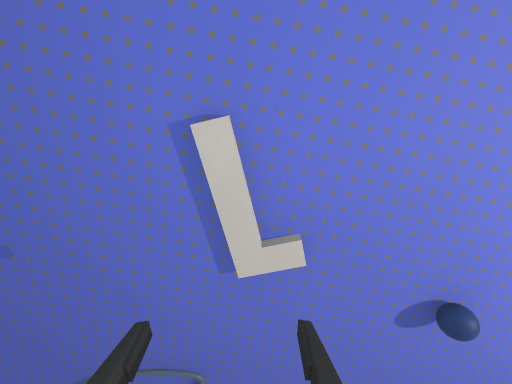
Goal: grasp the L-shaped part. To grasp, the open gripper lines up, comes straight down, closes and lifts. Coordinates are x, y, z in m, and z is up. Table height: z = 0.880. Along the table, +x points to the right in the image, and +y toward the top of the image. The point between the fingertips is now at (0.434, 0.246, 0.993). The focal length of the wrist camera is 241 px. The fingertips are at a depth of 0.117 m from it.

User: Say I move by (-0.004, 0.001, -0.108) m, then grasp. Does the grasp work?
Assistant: Yes

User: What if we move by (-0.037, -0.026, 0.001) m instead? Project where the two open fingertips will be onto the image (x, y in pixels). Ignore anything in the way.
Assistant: (86, 365) and (223, 364)

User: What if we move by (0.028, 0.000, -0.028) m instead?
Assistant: (216, 286) and (336, 285)

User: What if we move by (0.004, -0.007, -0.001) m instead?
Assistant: (161, 336) and (303, 335)
